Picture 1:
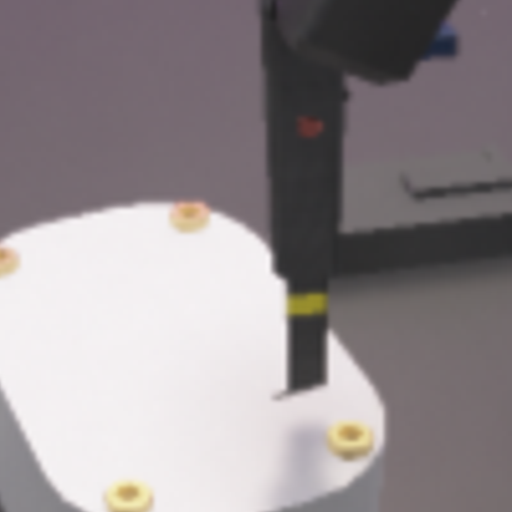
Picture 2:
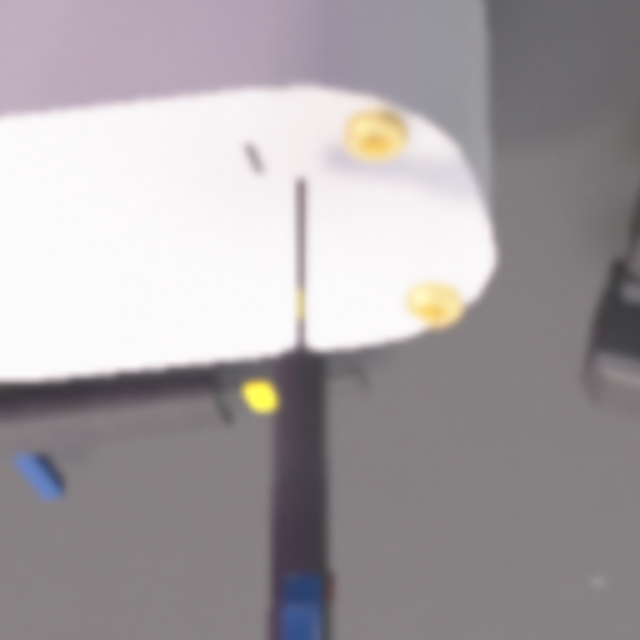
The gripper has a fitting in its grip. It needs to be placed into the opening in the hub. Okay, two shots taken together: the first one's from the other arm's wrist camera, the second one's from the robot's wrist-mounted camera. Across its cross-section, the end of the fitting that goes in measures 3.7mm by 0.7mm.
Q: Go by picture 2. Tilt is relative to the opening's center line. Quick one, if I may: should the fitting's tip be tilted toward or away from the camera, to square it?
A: Away

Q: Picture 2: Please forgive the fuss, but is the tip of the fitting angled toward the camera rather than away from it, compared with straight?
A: Yes

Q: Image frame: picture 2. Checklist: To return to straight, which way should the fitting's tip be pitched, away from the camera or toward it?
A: The tip should be pitched 2° away from the camera.

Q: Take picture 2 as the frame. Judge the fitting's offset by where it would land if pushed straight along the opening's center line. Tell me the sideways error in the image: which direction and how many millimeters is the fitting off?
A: Right, 3.2 mm

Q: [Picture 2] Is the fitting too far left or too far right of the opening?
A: right

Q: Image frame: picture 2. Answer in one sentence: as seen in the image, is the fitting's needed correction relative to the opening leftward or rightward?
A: Its needed correction is leftward.

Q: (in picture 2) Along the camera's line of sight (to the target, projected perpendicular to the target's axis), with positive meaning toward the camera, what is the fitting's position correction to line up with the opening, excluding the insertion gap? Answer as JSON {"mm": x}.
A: {"mm": -0.8}

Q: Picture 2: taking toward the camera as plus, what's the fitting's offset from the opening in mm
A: +0.8 mm

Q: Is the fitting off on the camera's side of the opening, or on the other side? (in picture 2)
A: the camera's side
